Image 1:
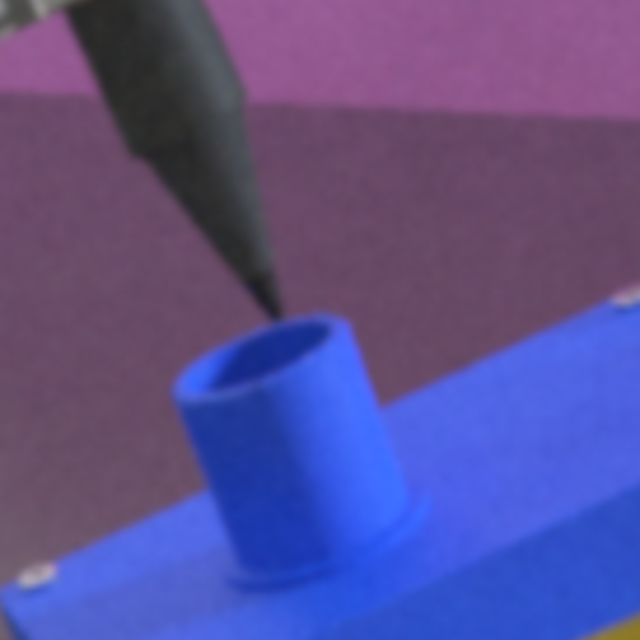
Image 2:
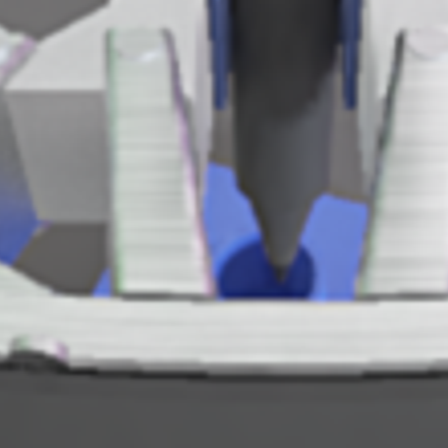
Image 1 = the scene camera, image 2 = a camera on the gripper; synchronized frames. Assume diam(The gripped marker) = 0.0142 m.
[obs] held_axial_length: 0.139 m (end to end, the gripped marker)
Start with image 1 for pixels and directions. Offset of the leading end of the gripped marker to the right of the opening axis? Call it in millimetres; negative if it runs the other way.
4

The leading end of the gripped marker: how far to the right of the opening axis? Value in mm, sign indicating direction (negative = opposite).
4

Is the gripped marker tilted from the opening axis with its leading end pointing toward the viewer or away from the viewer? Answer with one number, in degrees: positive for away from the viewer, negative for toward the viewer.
-9.7

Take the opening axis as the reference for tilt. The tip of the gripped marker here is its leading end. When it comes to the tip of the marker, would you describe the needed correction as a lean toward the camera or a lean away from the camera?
Away
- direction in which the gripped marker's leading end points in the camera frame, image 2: [-0.01, 0.84, 0.54]
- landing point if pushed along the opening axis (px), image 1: x=288, y=346
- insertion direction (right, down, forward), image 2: [0.00, 0.73, 0.69]
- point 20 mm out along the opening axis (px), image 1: x=196, y=191

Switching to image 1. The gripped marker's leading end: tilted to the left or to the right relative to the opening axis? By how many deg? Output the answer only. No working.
4.7 degrees right

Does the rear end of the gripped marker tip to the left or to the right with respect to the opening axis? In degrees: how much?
4.7 degrees left
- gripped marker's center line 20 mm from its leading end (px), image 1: x=203, y=156
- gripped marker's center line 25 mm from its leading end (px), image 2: x=282, y=167
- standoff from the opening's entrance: 3 mm
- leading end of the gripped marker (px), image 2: x=280, y=279
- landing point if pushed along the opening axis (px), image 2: x=280, y=288
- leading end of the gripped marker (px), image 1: x=279, y=321
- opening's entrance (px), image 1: x=257, y=356
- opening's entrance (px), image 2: x=265, y=274
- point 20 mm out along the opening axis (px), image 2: x=262, y=208

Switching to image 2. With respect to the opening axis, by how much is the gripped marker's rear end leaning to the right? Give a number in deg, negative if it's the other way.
1.1
